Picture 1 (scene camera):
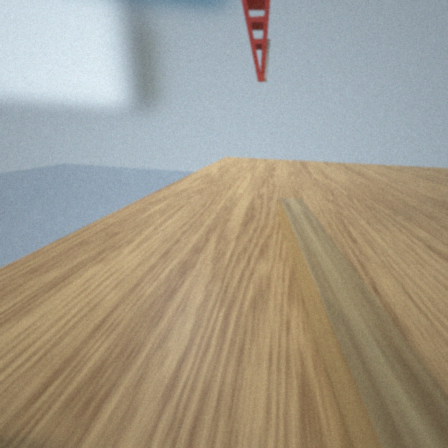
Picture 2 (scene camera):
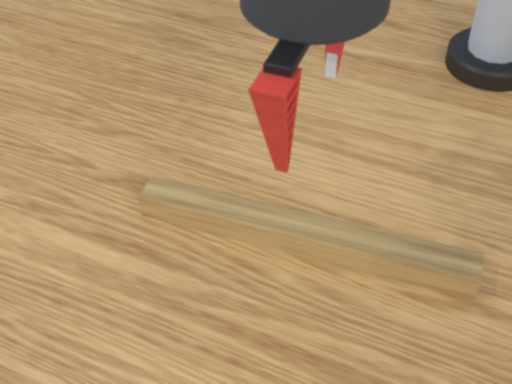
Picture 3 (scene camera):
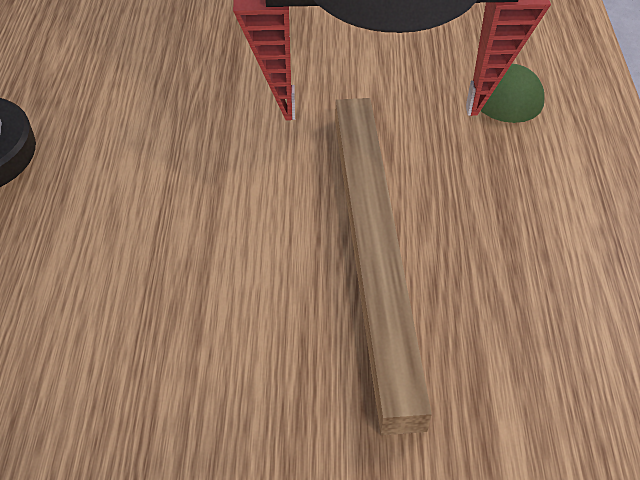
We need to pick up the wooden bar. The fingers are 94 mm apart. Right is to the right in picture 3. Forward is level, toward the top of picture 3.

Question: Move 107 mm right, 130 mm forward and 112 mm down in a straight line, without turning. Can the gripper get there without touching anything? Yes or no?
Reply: Yes
